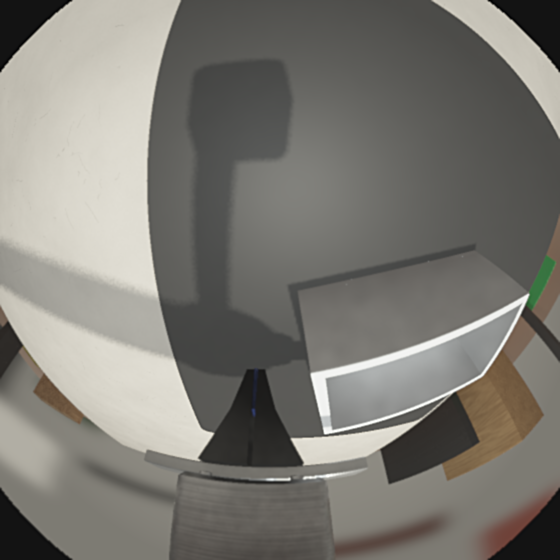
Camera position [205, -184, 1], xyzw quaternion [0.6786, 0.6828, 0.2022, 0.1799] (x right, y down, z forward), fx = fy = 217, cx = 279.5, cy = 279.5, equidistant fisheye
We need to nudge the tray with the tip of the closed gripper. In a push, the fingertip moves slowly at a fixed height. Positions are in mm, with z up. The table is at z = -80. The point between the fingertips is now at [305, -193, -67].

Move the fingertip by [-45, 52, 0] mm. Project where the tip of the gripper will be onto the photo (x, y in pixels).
[370, 307]

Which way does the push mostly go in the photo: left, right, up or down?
right

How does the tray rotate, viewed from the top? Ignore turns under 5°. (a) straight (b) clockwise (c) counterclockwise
b

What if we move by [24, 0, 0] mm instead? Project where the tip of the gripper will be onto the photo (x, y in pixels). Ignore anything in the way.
[259, 393]

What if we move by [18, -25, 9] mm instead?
[216, 399]

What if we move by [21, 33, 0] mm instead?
[311, 389]
